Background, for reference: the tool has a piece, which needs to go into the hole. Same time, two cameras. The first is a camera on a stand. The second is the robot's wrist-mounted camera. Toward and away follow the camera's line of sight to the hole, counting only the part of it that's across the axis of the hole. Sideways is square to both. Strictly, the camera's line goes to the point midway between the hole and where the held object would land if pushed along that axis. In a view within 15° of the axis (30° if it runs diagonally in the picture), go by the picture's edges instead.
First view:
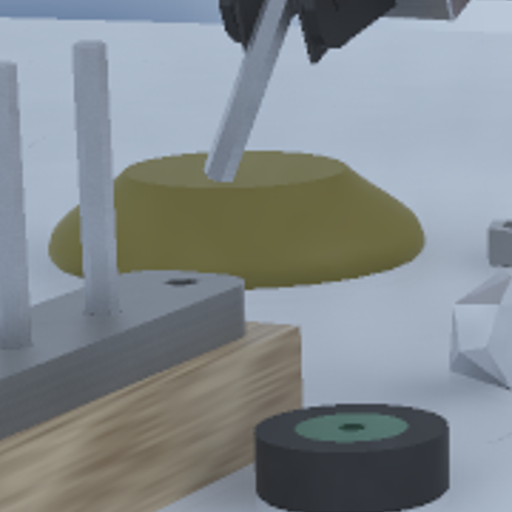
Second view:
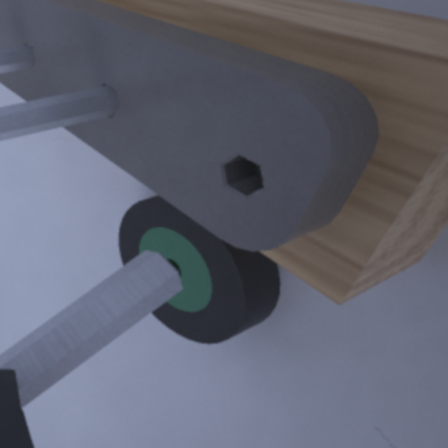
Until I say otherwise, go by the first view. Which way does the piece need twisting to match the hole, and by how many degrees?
Counterclockwise, 18°
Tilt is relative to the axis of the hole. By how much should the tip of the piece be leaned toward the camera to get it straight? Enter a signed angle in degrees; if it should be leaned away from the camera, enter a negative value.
12°
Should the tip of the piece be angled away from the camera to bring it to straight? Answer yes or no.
no
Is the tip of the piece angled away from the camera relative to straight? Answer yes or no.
yes
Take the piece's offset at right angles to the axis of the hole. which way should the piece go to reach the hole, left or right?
left
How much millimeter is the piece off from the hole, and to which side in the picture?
8.1 mm to the right
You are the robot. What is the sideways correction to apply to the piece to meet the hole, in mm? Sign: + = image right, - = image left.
-8.1 mm
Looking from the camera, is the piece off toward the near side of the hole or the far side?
Far side
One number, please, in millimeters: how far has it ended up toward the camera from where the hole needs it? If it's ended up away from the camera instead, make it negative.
-2.6 mm
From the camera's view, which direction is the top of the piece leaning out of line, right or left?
Right
